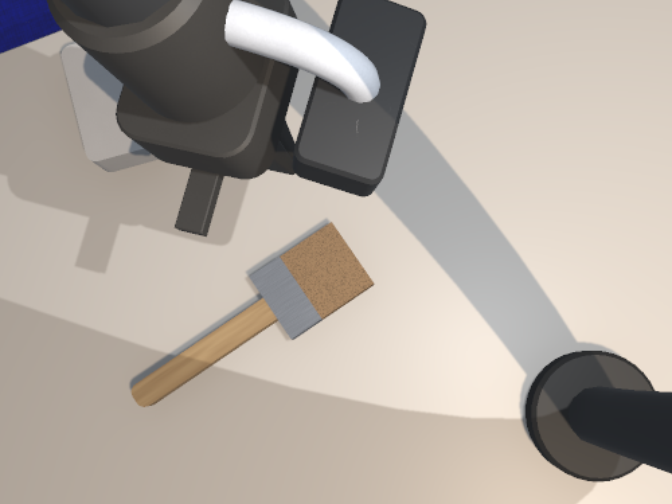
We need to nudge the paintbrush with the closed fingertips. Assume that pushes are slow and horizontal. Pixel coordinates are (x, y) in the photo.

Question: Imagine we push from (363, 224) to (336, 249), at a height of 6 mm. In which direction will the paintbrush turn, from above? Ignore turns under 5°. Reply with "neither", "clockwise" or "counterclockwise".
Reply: neither
